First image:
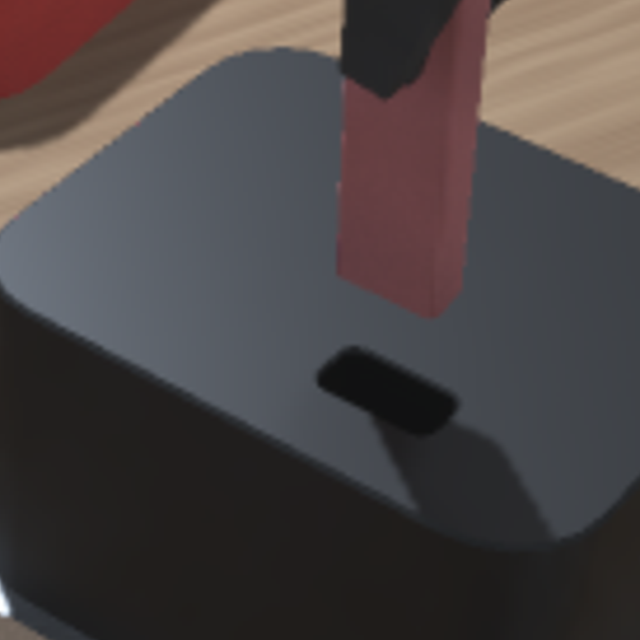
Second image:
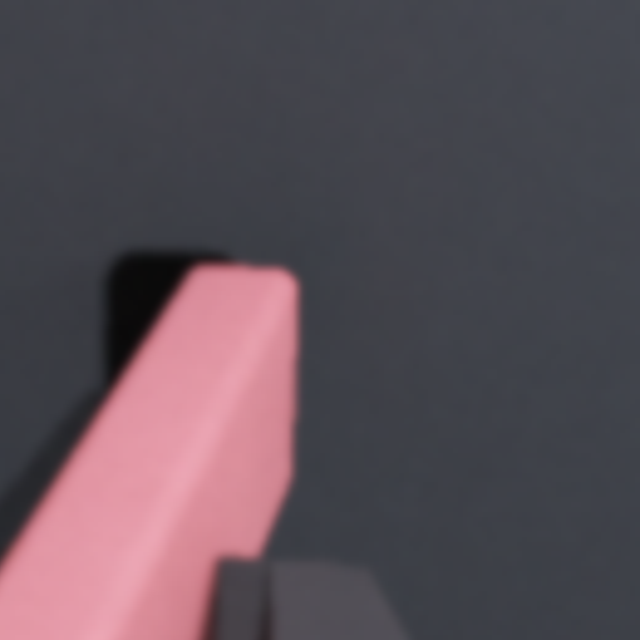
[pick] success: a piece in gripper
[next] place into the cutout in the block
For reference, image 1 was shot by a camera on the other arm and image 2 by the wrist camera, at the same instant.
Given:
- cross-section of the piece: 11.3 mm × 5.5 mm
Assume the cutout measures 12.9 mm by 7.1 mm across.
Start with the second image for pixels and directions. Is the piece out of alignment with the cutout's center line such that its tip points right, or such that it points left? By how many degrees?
right, 7.6°

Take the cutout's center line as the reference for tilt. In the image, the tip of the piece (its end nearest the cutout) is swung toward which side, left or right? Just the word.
right

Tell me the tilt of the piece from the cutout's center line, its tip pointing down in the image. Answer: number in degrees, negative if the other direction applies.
0.4

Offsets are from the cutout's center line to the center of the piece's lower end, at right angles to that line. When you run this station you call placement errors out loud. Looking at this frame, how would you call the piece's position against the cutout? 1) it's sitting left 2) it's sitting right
2

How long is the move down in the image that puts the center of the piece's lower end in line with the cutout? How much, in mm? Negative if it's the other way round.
2.3

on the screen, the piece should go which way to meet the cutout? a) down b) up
a
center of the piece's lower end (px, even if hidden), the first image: (397, 284)
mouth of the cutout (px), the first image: (387, 390)
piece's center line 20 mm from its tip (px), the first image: (409, 125)
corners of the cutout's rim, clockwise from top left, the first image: (310, 380), (351, 343), (464, 399), (424, 438)
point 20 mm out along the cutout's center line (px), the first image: (414, 225)
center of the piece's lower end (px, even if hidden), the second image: (239, 378)
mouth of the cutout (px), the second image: (171, 377)
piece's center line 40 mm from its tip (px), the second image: (116, 616)
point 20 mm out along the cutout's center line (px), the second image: (168, 480)
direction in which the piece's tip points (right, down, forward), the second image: [0.12, -0.31, 0.94]
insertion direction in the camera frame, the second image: [-0.01, -0.32, 0.95]
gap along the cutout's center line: 9.7 mm
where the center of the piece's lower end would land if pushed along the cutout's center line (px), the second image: (237, 333)
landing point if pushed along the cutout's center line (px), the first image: (385, 361)

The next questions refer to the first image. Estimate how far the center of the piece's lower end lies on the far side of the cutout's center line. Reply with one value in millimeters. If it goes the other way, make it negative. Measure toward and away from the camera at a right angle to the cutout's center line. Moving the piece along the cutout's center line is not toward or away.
4.1

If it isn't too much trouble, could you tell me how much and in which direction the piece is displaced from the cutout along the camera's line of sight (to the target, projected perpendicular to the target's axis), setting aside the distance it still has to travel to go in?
4.1 mm away from the camera

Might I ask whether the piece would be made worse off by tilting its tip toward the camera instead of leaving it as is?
No

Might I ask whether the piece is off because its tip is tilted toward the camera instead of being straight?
No
